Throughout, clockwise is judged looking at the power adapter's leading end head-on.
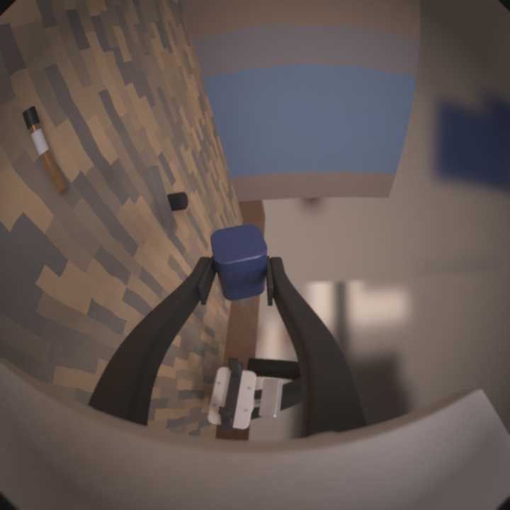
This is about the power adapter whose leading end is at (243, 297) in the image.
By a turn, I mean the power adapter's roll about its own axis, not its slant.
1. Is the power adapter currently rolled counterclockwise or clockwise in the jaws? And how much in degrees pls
15.1° clockwise
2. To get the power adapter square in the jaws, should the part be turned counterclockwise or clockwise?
Counterclockwise
